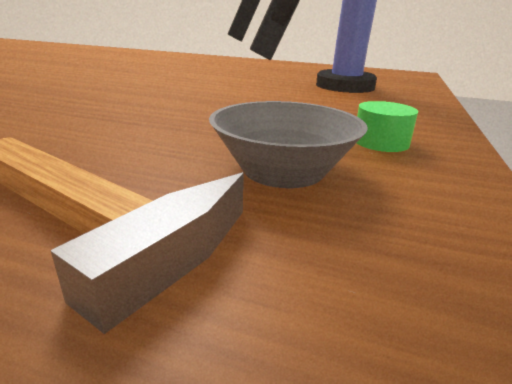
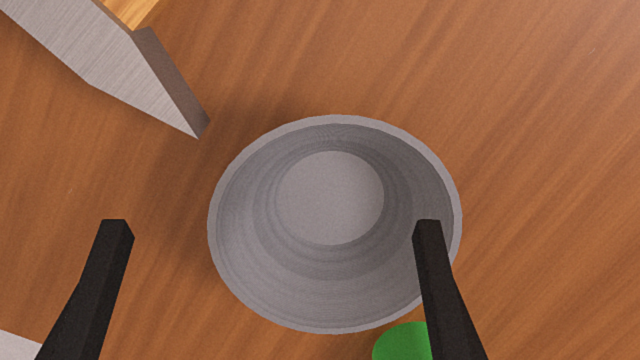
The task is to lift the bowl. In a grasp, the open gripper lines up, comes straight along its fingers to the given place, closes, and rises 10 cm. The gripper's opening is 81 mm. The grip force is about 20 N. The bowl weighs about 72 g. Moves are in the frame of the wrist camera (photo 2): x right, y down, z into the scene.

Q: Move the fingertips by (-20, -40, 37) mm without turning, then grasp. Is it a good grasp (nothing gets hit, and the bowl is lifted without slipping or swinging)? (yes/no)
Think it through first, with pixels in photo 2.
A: Open fingertips: (120, 109) and (339, 110)
Their height above the table: 37 mm
Way in: a finger hits the bowl at (352, 125).
Answer: no

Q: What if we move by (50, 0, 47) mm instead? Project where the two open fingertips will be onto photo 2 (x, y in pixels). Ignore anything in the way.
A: (309, 215) and (513, 215)

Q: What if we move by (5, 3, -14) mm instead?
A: (128, 246) and (446, 245)

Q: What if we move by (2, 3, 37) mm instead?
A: (178, 226) and (397, 226)

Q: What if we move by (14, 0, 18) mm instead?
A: (197, 222) and (444, 222)
